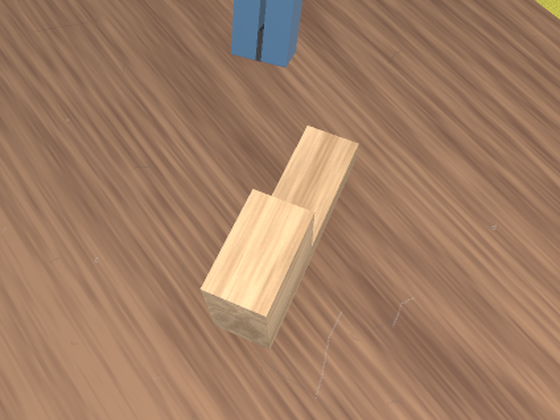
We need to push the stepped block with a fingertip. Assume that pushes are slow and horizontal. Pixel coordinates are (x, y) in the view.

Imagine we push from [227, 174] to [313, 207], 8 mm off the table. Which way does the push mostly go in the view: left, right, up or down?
right

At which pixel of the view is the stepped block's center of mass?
[276, 246]

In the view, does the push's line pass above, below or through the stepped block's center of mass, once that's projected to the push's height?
Above it

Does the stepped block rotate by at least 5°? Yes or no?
Yes
